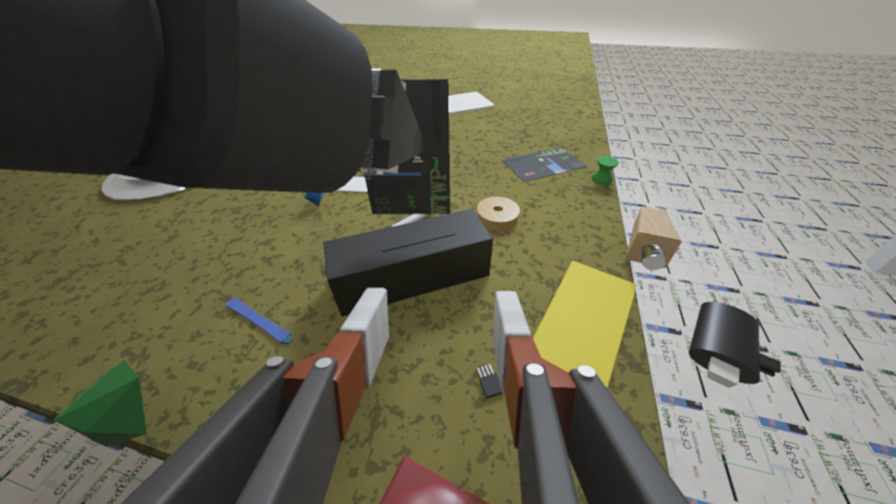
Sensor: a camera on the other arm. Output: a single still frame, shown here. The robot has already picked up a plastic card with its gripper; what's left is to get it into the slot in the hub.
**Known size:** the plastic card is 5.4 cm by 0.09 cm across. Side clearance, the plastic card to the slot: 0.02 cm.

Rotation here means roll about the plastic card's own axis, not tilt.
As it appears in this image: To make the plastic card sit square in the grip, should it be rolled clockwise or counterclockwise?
Clockwise
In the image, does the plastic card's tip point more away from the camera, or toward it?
Away
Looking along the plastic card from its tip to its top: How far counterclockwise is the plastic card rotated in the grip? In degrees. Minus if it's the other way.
-25
